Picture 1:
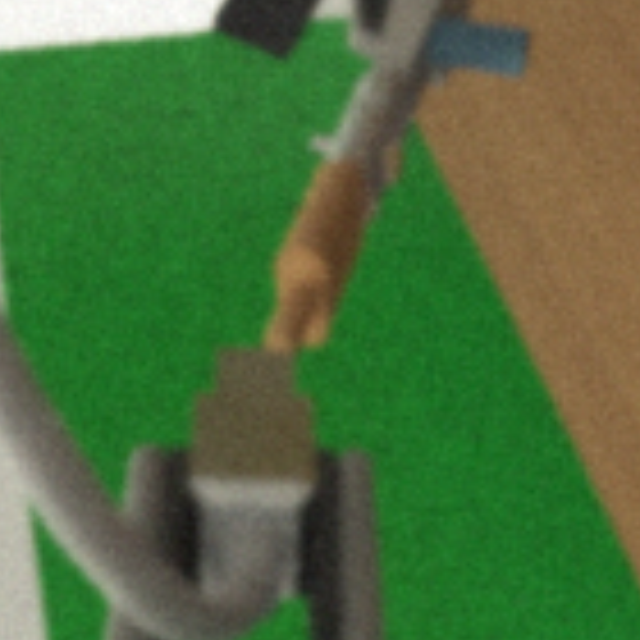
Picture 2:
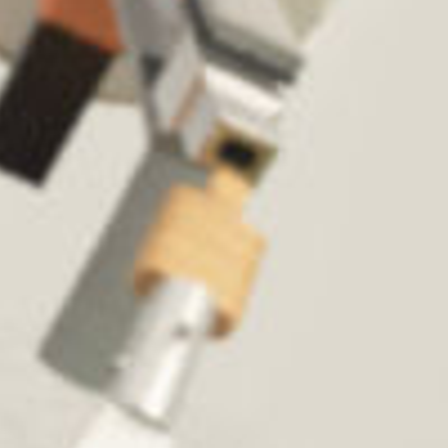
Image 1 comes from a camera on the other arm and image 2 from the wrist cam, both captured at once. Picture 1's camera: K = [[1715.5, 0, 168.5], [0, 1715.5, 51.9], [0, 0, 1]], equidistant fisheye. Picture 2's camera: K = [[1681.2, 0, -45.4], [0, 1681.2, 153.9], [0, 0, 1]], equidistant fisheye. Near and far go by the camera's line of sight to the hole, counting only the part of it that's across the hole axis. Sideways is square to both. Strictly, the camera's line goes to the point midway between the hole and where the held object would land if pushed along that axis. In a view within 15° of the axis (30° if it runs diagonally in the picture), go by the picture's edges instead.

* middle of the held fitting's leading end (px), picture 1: (278, 354)
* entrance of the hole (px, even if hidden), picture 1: (254, 386)
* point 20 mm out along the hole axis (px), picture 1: (258, 278)
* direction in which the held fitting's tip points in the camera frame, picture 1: [-0.34, 0.55, -0.76]
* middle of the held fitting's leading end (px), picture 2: (230, 184)
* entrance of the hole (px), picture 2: (238, 154)
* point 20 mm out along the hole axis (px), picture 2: (266, 235)
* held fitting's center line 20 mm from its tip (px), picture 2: (188, 290)
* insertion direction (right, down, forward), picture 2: [0.01, -0.41, 0.91]
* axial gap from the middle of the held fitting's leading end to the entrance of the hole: 4.7 mm
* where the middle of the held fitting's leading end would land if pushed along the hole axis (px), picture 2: (224, 166)
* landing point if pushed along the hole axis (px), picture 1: (278, 381)
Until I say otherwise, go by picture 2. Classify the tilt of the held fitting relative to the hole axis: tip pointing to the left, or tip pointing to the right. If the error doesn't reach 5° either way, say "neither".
right
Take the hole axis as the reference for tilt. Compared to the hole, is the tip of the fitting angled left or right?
Right.
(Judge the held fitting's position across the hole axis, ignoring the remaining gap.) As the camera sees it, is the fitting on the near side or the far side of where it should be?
the far side
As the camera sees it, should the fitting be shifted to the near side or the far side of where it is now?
the near side
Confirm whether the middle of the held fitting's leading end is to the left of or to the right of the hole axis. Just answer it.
left
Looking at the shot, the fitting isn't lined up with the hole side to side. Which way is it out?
Left
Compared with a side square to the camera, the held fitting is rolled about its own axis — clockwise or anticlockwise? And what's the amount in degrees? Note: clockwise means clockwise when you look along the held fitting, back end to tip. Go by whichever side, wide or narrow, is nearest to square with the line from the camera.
Unclear from this view: somewhere between 35° clockwise and 6° clockwise. A closer look or another angle would help.
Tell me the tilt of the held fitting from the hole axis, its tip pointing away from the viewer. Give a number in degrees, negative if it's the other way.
-1
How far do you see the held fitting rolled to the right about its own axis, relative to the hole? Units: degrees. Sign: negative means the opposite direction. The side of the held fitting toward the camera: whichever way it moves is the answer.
1
